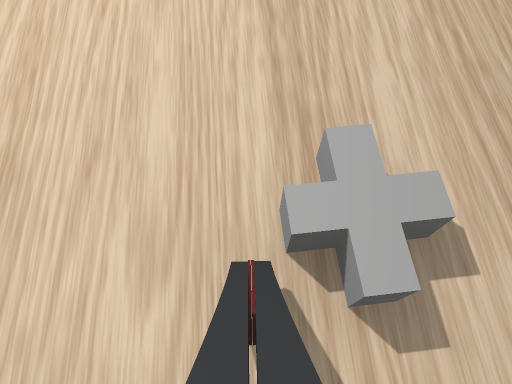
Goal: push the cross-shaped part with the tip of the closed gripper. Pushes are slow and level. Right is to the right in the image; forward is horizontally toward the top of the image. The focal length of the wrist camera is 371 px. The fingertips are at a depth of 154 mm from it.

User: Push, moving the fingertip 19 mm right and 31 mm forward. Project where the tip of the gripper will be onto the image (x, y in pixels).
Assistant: [292, 206]

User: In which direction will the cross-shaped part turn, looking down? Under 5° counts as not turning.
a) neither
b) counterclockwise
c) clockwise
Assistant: c

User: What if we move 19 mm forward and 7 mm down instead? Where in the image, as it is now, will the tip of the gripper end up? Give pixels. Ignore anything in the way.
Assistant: [251, 235]

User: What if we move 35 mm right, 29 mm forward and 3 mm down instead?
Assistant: [327, 213]
